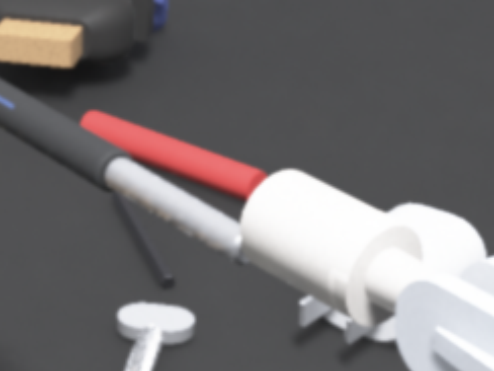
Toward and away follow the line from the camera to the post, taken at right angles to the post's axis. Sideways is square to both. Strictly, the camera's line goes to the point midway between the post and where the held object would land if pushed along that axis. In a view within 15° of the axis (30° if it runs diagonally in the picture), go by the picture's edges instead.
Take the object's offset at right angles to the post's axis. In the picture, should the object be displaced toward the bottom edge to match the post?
Yes

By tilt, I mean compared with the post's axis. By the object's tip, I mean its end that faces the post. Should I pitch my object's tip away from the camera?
Yes.
